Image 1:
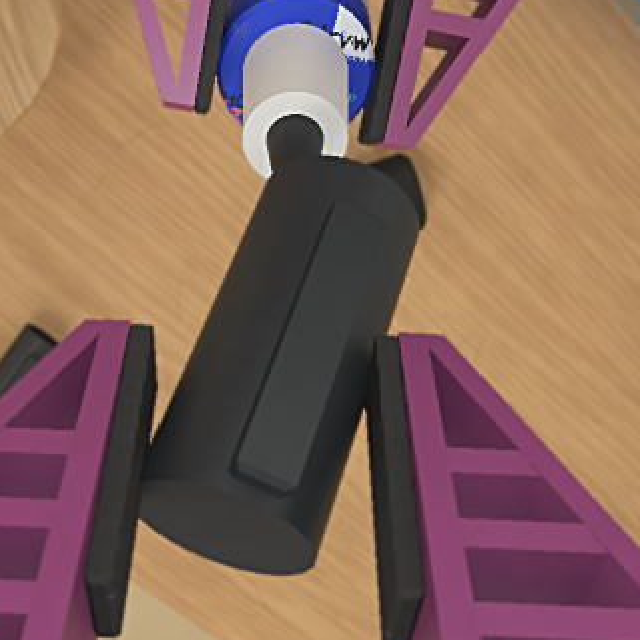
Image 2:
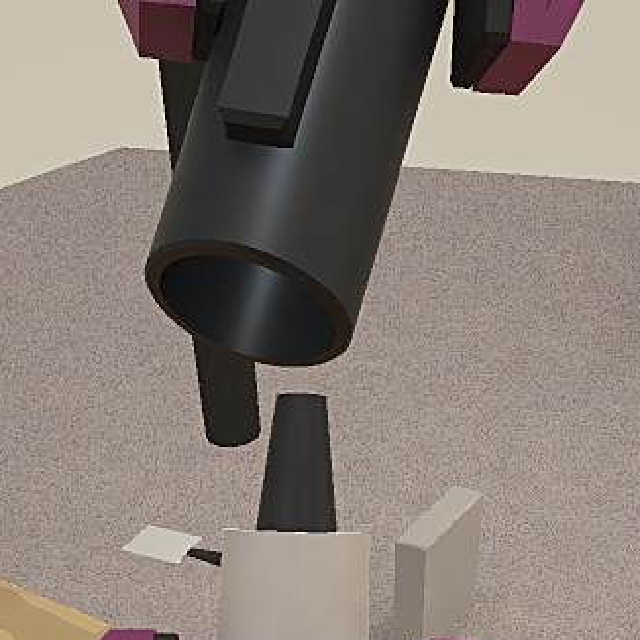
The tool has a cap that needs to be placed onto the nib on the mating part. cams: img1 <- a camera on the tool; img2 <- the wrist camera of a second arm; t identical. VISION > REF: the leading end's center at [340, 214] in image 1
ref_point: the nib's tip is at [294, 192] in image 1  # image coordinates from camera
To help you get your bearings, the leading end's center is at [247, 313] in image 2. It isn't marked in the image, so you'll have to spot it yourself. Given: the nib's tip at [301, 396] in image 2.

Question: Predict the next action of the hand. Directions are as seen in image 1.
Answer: Tilt the cap's rear end 18 degrees to the right and 12 degrees toward the viewer, pivoting on its leading end. Move the cap 4 mm to the left and 1 mm away from the viewer. Then guide it straight on.
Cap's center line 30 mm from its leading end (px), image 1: [236, 489]
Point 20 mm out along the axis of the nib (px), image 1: [293, 325]
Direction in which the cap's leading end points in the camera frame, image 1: [0.32, -0.82, 0.48]
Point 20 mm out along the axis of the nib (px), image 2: [312, 92]
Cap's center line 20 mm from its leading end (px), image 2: [323, 55]
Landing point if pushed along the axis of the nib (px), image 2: [245, 391]
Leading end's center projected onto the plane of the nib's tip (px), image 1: [338, 183]
